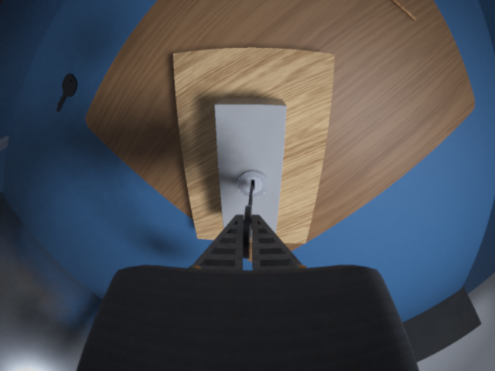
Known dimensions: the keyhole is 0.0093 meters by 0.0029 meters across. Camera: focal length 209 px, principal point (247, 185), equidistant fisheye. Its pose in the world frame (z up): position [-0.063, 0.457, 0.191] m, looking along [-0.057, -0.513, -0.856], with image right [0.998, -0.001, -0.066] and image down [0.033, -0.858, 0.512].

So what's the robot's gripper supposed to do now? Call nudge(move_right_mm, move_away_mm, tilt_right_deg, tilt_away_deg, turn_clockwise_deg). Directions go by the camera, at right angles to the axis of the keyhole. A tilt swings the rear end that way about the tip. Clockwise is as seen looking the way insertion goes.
nudge(0.4, 0.0, 0, 0, 0)

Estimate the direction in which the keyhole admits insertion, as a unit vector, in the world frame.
[0.00, 0.00, -1.00]

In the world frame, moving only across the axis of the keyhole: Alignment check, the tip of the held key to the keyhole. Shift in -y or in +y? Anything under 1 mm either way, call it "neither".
neither

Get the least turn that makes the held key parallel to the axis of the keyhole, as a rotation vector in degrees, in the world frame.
[0, 0, 0]

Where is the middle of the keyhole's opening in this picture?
(252, 185)

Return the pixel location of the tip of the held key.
(251, 188)

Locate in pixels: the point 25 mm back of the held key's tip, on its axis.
(249, 209)

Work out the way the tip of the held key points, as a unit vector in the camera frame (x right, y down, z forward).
[0.07, -0.51, 0.86]

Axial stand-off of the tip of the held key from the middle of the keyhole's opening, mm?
5 mm

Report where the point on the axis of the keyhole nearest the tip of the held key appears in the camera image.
(252, 188)

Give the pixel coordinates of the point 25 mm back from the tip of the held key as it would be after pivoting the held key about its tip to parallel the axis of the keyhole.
(250, 209)

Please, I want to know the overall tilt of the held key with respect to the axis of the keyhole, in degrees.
0.4
